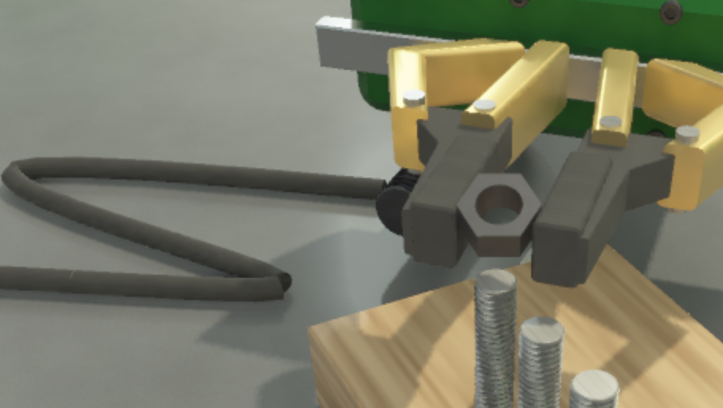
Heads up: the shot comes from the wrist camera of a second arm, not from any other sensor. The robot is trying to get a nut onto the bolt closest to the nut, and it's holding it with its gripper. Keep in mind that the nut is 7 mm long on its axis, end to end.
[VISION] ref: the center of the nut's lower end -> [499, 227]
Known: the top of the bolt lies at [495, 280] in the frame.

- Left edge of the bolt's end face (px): [474, 279]
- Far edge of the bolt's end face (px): [495, 268]
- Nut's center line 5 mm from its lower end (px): [499, 210]
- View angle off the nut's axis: 34 degrees
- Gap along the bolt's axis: 9 mm
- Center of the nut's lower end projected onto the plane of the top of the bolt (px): [499, 271]
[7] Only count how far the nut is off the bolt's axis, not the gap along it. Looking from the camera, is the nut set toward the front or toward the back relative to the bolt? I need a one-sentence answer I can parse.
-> It is set toward the back.
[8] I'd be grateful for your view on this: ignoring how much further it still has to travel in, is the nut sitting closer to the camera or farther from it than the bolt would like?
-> farther
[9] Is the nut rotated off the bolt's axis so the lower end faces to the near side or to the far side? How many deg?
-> 25 degrees to the far side
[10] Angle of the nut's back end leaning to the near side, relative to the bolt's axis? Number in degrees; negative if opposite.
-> +25
